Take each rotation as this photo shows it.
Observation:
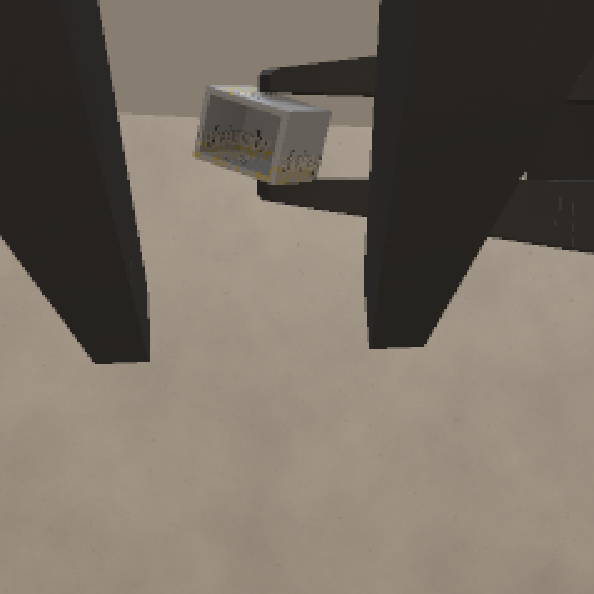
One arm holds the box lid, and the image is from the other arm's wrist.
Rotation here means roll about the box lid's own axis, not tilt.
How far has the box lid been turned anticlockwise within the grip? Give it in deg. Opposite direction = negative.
-15.2
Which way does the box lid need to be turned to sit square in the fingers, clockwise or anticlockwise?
anticlockwise
